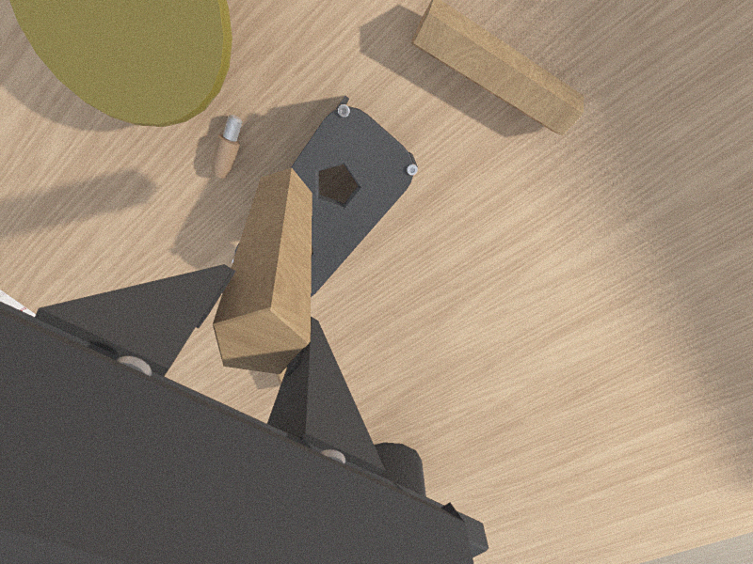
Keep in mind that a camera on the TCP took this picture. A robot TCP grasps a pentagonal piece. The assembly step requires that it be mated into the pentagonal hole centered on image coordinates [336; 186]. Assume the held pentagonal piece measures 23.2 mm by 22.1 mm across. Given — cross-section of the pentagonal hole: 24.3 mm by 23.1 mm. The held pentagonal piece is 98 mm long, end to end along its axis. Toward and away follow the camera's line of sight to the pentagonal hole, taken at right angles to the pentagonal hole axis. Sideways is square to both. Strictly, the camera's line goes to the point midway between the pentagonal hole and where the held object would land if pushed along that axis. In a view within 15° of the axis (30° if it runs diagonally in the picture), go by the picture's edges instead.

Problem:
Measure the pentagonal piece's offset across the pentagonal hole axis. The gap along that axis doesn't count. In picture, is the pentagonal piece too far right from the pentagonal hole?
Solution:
No
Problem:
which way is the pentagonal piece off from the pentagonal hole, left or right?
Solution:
left
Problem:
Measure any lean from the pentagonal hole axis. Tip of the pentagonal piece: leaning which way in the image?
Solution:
Left
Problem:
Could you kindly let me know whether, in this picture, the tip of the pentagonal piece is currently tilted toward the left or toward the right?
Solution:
The tip is tilted toward the left.
